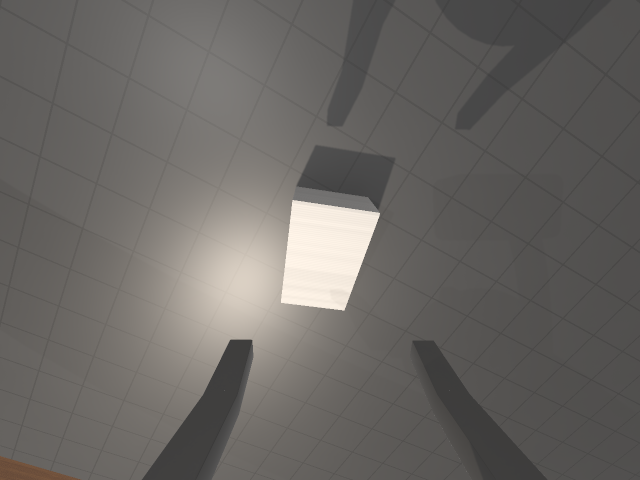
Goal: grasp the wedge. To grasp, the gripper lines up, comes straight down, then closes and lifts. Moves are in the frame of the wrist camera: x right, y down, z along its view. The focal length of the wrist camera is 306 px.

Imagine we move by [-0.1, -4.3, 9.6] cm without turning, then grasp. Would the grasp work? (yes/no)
yes

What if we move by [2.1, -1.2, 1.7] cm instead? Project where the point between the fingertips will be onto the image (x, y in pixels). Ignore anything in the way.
[375, 310]

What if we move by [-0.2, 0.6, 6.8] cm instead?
[325, 321]

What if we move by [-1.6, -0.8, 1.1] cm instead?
[296, 322]
